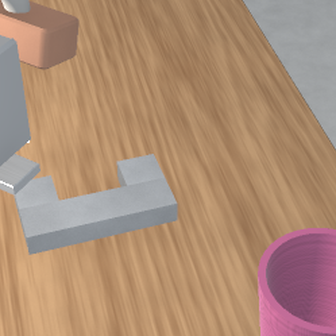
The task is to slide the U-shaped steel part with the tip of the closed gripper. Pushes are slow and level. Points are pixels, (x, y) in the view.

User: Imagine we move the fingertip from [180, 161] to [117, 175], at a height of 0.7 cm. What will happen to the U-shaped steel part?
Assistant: It slides, and turns counterclockwise by about 15° (seen from above).
